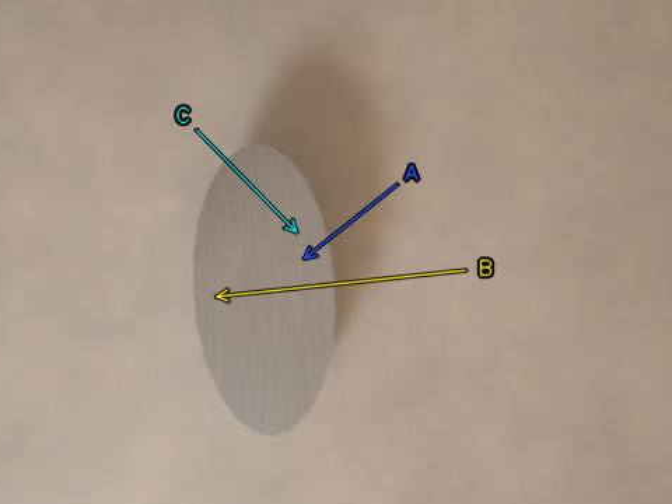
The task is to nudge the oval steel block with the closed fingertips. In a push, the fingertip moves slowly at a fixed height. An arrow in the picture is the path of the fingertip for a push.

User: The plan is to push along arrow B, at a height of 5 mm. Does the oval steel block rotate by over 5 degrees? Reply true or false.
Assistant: true
